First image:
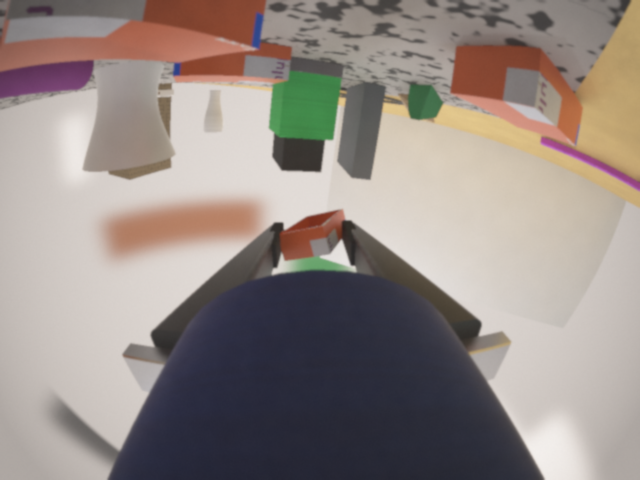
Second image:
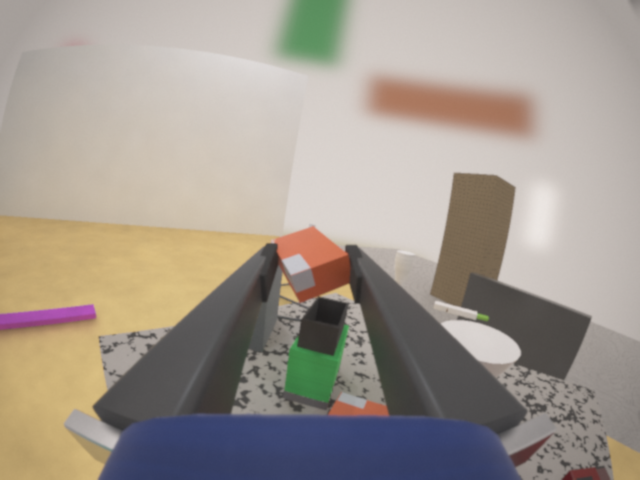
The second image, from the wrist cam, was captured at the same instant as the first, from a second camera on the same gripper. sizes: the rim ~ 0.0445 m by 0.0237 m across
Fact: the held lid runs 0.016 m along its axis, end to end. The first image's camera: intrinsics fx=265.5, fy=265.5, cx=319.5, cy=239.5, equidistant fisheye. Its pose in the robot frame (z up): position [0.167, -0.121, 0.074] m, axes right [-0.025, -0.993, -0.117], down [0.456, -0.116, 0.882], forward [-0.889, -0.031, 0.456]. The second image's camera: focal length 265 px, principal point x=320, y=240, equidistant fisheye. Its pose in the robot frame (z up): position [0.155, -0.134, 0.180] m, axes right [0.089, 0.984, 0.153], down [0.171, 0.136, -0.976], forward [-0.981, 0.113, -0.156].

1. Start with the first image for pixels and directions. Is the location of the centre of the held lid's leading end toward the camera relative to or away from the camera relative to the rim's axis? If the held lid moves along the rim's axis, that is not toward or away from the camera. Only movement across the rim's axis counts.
Toward
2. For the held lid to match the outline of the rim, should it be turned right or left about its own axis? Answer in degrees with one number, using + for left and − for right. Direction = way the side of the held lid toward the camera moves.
-34
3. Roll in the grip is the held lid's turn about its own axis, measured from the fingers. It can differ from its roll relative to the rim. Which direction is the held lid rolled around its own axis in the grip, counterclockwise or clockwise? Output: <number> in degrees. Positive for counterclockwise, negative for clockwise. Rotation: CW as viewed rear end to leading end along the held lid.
20
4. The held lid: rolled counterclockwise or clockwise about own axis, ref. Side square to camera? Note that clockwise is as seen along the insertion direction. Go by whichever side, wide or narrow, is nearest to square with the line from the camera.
Counterclockwise
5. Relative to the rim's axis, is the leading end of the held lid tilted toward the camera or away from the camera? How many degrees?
Away, 15 degrees
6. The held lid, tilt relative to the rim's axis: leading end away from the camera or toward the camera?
Away
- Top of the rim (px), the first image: x=294, y=163
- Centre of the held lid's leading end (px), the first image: x=313, y=220
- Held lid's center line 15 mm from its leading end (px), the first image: x=319, y=242
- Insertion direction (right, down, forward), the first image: [0.12, -0.88, -0.46]
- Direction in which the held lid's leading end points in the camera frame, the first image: [-0.25, -0.94, -0.23]
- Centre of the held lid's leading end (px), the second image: x=310, y=271
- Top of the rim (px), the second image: x=327, y=310
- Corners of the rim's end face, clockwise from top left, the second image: x=318, y=295, x=349, y=302, x=339, y=328, x=300, y=319
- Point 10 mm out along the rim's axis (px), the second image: x=330, y=296
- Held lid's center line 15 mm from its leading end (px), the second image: x=304, y=248
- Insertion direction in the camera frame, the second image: [-0.15, 0.98, 0.16]
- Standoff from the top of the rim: 30.6 mm
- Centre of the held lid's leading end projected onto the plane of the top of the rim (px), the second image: x=303, y=320
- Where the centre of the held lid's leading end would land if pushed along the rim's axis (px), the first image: x=318, y=172
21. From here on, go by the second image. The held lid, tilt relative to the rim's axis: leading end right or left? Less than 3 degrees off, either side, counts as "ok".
Right
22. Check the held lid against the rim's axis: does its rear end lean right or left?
Left
